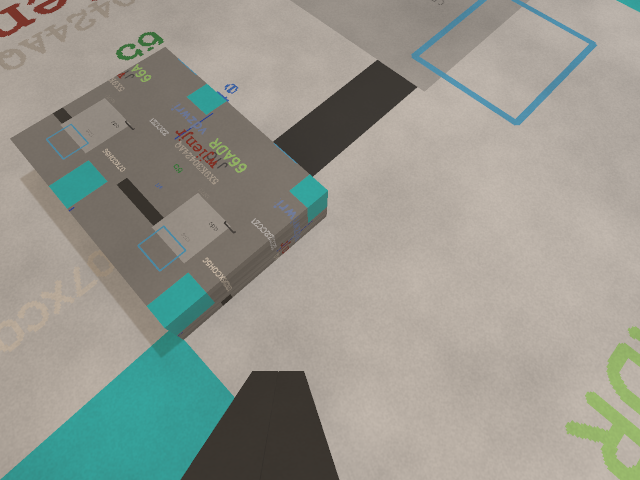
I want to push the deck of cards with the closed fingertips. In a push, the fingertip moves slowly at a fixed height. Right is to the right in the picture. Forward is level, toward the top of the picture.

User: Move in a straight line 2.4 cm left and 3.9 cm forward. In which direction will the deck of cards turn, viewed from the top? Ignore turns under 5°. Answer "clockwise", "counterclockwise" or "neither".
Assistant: neither
